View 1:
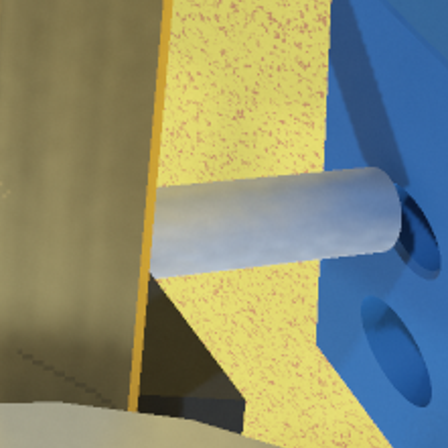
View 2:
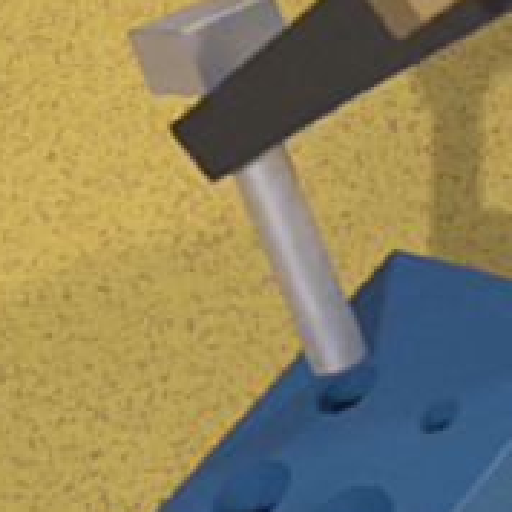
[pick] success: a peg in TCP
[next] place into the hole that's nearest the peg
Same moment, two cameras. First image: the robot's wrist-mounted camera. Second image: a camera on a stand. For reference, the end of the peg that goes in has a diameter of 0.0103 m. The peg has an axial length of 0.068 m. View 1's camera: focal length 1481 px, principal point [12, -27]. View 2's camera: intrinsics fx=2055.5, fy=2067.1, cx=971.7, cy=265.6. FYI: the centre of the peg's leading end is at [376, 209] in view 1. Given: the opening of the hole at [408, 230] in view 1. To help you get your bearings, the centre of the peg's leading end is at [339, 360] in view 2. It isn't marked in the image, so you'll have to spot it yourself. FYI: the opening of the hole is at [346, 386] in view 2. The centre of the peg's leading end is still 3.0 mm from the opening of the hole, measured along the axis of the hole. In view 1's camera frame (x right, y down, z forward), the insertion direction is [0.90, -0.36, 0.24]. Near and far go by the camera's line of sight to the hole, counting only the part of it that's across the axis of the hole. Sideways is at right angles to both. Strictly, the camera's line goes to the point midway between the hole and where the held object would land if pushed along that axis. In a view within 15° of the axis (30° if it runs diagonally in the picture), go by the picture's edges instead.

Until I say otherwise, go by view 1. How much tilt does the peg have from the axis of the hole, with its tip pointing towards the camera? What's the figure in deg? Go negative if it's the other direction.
-13

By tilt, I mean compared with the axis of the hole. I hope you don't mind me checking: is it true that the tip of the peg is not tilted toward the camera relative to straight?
Yes

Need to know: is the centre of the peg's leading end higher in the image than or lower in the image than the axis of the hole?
higher

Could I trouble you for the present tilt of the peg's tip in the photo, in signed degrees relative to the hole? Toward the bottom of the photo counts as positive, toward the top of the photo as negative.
+15°

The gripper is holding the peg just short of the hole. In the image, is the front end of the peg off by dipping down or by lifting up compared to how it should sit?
down
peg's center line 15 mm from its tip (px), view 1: [270, 220]
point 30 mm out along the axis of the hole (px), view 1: [196, 331]
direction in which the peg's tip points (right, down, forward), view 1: [0.93, -0.03, 0.36]
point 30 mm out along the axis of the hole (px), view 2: [256, 274]
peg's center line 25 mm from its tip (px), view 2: [290, 238]
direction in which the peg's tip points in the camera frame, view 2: [0.24, 0.89, 0.39]
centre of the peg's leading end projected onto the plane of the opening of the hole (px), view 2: [348, 370]
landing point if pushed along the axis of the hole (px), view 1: [396, 199]

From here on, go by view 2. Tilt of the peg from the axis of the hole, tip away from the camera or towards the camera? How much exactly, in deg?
towards, 13°

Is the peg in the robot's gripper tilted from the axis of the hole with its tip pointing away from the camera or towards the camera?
towards

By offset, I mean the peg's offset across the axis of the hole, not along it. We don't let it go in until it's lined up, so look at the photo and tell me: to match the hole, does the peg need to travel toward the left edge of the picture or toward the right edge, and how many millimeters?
Toward the left edge, 2.0 mm

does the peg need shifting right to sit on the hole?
no
